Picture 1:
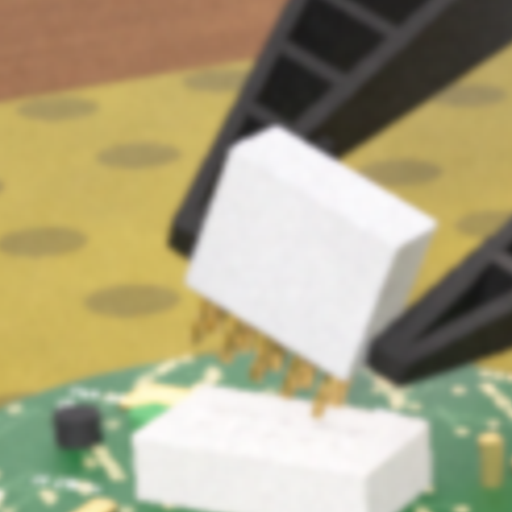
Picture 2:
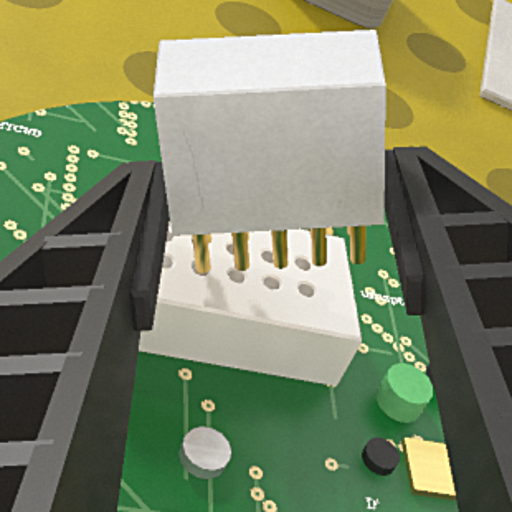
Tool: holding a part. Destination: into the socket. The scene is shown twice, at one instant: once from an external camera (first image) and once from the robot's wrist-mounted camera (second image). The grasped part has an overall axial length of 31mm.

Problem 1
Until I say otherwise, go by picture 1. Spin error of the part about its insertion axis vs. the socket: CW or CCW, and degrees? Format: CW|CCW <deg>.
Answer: CW 3
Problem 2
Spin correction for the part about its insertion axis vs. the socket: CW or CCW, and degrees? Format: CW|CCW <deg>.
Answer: CCW 3
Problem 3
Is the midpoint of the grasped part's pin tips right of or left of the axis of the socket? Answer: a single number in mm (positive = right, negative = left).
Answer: -1.9
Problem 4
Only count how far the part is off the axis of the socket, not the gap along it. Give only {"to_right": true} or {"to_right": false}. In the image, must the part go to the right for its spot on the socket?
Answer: {"to_right": true}
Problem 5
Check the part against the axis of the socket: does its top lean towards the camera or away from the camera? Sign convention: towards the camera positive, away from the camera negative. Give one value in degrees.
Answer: 11
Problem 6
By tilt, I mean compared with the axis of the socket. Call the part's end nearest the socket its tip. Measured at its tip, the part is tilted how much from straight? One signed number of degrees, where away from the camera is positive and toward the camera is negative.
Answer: +11°
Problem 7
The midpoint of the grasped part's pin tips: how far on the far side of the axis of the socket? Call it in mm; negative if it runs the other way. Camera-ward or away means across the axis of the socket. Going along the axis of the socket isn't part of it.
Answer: 4.5
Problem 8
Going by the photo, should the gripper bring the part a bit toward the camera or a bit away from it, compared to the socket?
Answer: A bit toward the camera, 4.5 mm.
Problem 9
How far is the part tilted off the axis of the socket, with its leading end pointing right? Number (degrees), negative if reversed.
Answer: -20
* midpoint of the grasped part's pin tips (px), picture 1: (264, 372)
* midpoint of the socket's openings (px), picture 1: (281, 427)
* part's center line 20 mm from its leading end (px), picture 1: (310, 253)
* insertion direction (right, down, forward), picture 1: [-0.01, 0.90, 0.44]
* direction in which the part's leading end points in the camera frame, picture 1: [-0.38, 0.77, 0.51]
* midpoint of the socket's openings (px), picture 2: (236, 261)
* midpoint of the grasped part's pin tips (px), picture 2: (280, 249)
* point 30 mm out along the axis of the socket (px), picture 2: (315, 92)
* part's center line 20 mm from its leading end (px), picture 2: (273, 133)
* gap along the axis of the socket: 6.4 mm
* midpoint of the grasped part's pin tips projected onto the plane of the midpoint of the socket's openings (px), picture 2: (264, 282)
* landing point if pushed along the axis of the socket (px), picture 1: (267, 415)
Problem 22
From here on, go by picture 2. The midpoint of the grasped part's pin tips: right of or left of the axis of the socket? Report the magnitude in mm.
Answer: 4.7 mm right
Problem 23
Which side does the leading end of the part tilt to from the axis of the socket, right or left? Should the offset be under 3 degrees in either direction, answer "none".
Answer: right
